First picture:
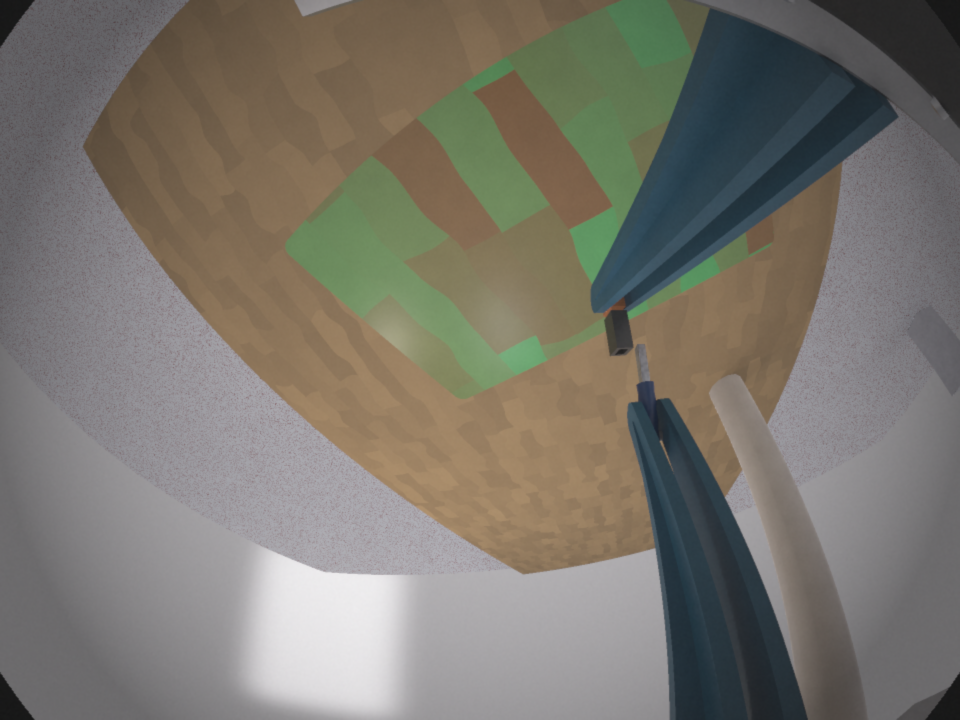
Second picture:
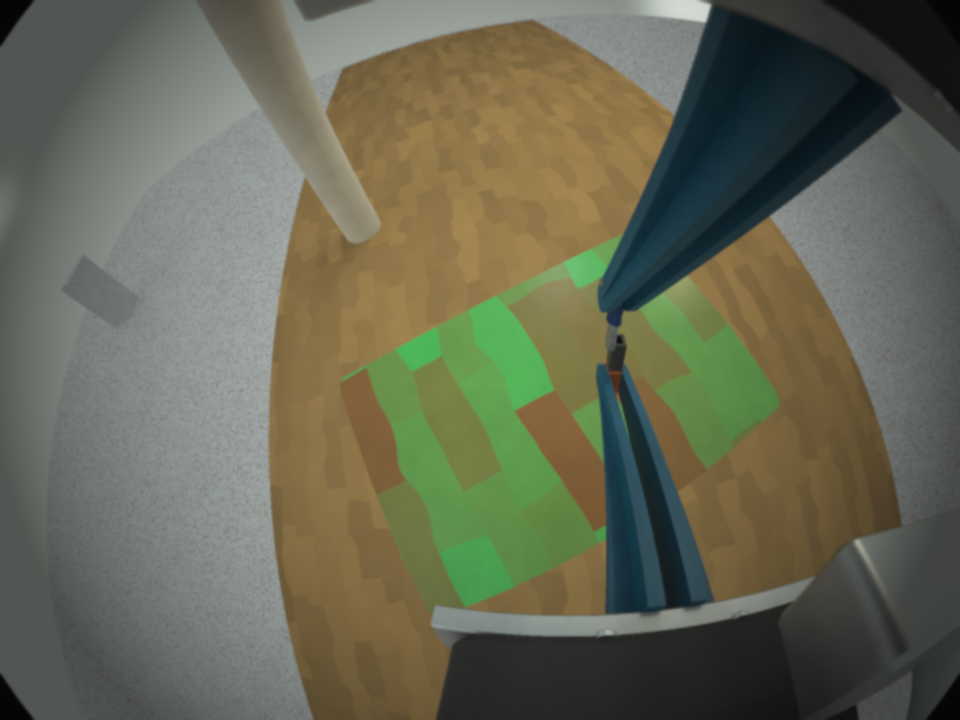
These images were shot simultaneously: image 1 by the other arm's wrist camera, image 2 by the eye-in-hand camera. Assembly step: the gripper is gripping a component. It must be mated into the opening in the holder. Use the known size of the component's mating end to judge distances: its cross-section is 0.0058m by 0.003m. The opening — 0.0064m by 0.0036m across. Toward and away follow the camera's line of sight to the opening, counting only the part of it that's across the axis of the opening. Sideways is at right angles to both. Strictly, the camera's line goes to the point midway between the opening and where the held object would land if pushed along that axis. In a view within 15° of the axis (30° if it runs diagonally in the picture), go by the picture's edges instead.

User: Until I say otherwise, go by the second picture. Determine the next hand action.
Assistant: Twist the component 11 deg clockwise, as seen from its rear end. Shift the component 3 mm to the right and 7 mm away from the viewer. Then guide it straight in.
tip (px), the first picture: (639, 346)
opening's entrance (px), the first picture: (621, 351)
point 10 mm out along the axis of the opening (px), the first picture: (625, 379)
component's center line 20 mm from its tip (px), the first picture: (647, 403)
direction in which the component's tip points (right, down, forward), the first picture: [-0.01, -0.95, 0.30]
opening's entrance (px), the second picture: (618, 339)
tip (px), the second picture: (609, 347)
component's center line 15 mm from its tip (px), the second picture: (614, 317)
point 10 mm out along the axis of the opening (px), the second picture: (621, 320)
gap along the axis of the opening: 0 mm
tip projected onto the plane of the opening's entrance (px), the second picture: (609, 347)
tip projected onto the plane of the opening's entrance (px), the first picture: (639, 345)
